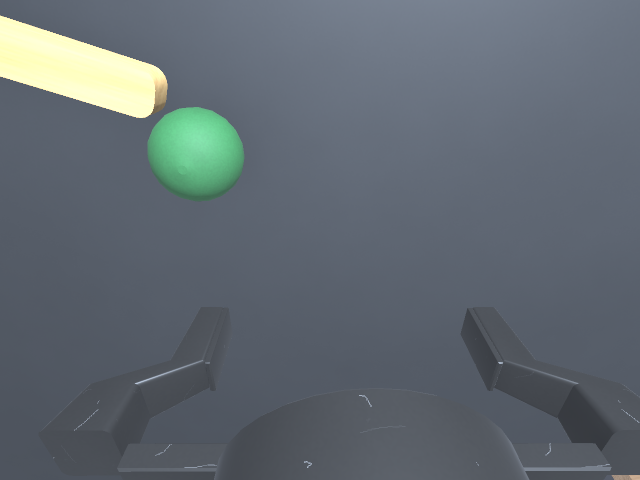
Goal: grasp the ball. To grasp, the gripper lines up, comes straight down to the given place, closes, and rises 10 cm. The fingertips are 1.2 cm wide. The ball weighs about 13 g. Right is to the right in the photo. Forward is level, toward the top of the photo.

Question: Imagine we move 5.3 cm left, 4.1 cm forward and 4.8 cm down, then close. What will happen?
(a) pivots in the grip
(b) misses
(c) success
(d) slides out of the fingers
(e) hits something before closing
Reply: c

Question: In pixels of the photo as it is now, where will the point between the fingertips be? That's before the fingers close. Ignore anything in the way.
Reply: (210, 159)
